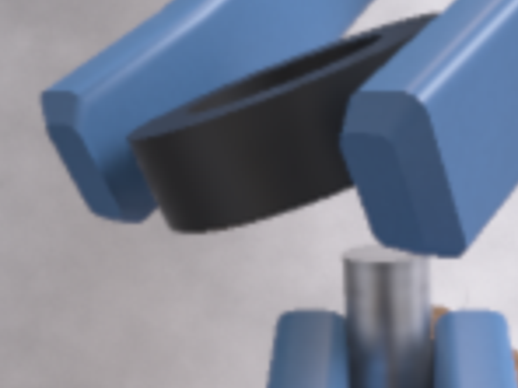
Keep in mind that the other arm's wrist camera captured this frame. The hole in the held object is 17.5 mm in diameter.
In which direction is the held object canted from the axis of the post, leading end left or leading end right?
Right
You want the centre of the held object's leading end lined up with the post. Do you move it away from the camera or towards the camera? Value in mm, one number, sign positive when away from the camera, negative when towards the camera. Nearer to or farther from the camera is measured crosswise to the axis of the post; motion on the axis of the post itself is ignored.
-3.4
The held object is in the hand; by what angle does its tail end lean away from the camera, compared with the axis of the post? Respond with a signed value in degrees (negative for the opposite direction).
-4.4
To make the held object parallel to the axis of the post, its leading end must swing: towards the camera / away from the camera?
Towards
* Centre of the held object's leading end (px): [320, 165]
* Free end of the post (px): [386, 252]
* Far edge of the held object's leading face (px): [320, 139]
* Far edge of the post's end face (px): [384, 243]
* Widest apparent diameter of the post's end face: 89 px
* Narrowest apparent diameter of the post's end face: 18 px
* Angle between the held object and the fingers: 79.9°
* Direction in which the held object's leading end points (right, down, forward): [0.34, 0.87, 0.34]
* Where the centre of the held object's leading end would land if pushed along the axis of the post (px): [325, 247]
